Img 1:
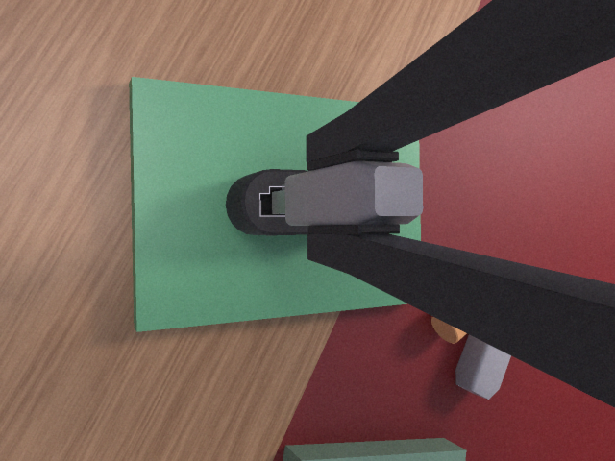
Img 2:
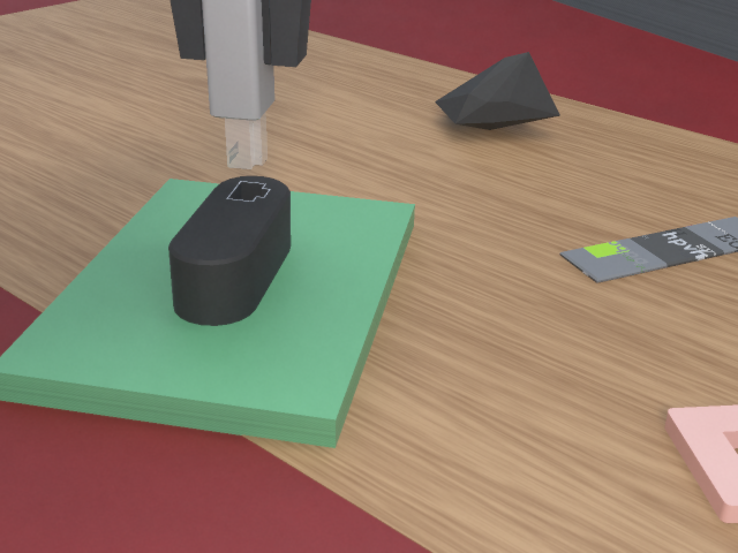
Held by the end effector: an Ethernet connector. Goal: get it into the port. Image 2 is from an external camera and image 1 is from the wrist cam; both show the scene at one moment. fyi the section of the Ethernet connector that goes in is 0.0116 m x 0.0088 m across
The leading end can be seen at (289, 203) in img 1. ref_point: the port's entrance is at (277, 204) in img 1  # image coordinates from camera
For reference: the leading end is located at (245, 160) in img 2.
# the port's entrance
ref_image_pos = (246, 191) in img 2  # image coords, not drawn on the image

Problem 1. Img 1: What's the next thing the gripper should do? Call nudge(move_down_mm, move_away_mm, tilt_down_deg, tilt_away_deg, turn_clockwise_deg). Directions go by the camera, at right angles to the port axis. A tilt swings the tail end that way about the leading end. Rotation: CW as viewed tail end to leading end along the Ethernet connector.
nudge(0.0, 0.1, -1, -1, 0)
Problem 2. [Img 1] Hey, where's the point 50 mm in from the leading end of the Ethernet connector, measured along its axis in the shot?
(385, 192)
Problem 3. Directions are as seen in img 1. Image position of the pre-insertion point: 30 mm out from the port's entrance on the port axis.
(320, 199)
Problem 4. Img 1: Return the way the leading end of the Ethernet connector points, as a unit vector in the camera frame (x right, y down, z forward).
[-0.46, 0.00, 0.89]
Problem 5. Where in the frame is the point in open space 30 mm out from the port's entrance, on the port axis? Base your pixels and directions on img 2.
(242, 87)
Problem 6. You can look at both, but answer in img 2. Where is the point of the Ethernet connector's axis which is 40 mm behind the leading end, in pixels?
(238, 14)
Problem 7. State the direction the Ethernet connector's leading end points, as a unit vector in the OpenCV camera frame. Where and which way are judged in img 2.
[-0.01, 0.87, 0.50]
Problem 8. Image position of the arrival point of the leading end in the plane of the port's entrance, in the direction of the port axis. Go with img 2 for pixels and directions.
(246, 191)
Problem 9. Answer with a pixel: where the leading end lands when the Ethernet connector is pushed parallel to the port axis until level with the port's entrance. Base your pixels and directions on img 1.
(277, 204)
